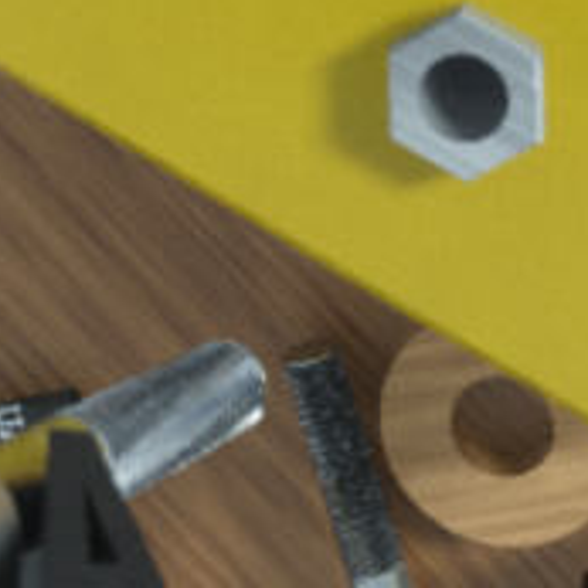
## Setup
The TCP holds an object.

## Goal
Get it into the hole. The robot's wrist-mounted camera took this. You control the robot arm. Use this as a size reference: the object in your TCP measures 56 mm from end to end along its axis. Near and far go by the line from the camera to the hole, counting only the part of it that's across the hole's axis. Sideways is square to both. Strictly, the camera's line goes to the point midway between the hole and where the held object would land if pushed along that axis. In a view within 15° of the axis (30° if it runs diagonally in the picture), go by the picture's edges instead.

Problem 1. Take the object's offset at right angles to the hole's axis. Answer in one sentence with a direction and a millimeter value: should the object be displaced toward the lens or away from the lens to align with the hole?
It should be displaced 18.2 mm toward the lens.
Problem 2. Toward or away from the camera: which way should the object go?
Toward the camera
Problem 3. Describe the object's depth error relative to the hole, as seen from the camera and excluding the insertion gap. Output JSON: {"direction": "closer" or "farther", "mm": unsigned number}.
{"direction": "farther", "mm": 18.2}
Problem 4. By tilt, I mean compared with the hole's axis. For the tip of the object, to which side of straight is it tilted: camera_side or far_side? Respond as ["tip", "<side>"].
["tip", "far_side"]
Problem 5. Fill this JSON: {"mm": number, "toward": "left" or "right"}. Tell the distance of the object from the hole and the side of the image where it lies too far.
{"mm": 9.4, "toward": "left"}
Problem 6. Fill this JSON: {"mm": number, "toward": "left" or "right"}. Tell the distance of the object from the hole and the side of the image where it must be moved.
{"mm": 9.4, "toward": "right"}
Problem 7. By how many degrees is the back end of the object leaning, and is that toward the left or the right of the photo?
16°, toward the left.
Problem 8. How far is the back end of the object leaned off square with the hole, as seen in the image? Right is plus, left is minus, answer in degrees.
-16°
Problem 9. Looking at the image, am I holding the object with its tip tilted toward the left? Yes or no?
No
